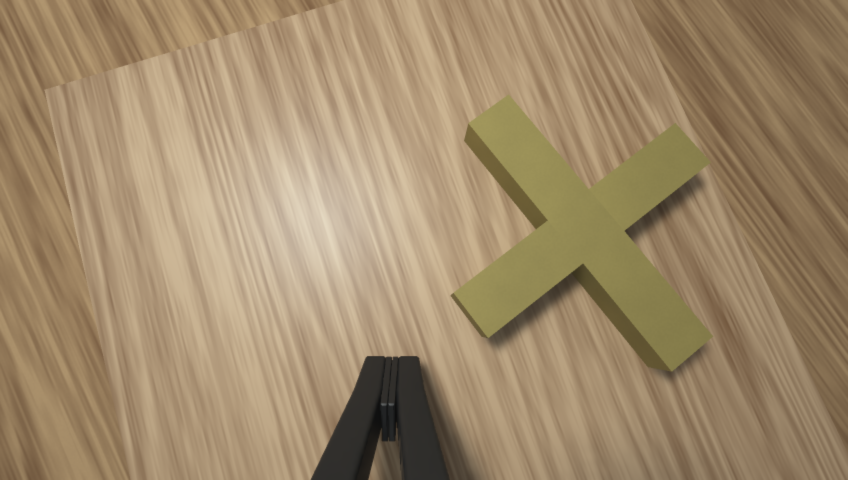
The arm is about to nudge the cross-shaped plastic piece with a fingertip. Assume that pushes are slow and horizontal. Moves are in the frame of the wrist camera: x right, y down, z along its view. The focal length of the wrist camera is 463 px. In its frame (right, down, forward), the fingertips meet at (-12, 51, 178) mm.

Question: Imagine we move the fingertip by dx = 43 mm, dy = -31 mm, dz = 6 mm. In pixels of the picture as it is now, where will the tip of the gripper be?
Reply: (501, 292)

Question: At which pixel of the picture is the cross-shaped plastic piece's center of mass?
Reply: (578, 230)

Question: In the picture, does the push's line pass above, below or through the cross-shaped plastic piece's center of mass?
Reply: Through it

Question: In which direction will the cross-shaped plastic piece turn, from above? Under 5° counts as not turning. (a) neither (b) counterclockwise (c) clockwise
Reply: a
